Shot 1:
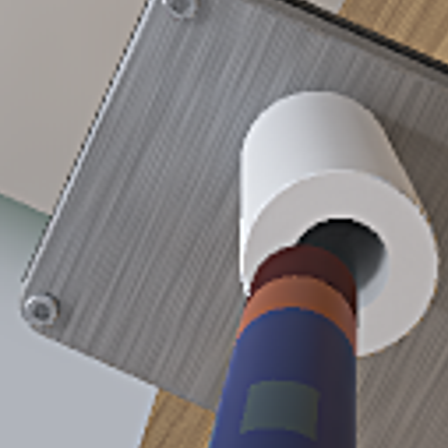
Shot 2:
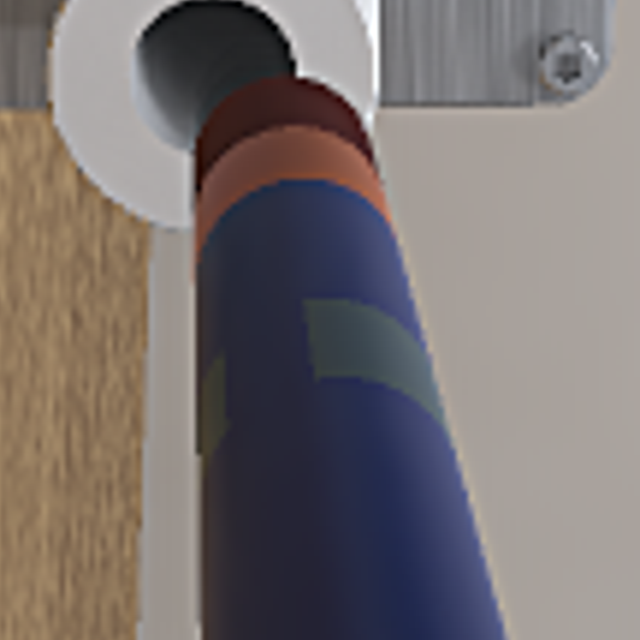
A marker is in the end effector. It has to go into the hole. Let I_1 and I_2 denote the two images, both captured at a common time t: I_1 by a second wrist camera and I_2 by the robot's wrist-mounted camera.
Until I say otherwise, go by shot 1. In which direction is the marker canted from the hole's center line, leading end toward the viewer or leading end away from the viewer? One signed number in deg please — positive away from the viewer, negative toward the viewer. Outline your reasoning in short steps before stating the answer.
If it were straight, the marker would be seen about 20° from end-on
It's seen about 19° from end-on
Its back end leans 20 - 19 = 1° toward the viewer, so its leading end points away from the viewer
Final answer: +1
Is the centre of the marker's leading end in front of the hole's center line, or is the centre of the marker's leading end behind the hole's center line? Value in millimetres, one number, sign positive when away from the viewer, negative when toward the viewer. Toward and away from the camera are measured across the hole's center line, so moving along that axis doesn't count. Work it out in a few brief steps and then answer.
Shot 1: leading end at (303, 294), hole at (339, 266)
Shot 2: leading end at (282, 159), hole at (212, 76)
Let g be the gap along the axis, d the offset away from shot 1's camera, and s the offset to the right in shot 1
s ≈ -5.3 mm
In shot 1 it looks 2.5 mm out along the axis: 0.32 g + 0.95 d + 0.04 s = 2.5
In shot 2 it looks 4.8 mm out along the axis: 0.31 g - 0.63 d + 0.71 s = 4.8
Solving: g = 19.8 mm, d = -3.8 mm
Final answer: -3.8
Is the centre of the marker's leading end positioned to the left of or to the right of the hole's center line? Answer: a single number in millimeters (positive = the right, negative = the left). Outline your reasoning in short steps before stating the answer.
Leading end at (303, 294), hole at (339, 266)
Gap along the axis ≈ 20.0 mm
Pushed straight in, it lands at (297, 246)
Its miss has a component of 38.2 px to the left
Scale that way ≈ 7.17 px/mm
Offset = 38.2 / 7.17 = 5.3 mm
Final answer: -5.3
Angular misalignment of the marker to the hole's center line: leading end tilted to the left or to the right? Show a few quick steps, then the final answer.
Leading end at (303, 294)
30 mm back along its center line: (290, 388)
If it were straight, that would be at (317, 392)
The difference has a component of 25.2 px to the left
At about 9.77 px/mm, that's 25.2 / 9.77 = 2.6 mm
Its back end leans asin(2.6 / 30) = 5° that way, so its leading end points to the right
Final answer: Right
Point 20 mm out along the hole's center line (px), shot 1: (351, 316)
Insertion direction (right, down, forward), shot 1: [0.09, -0.16, 0.98]
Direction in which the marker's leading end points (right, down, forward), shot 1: [0.18, -0.15, 0.97]
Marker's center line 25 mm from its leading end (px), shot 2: (300, 284)
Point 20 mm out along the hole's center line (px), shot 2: (193, 159)
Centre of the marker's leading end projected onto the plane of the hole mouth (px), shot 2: (292, 77)
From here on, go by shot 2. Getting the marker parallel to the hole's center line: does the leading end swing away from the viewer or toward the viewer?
Toward
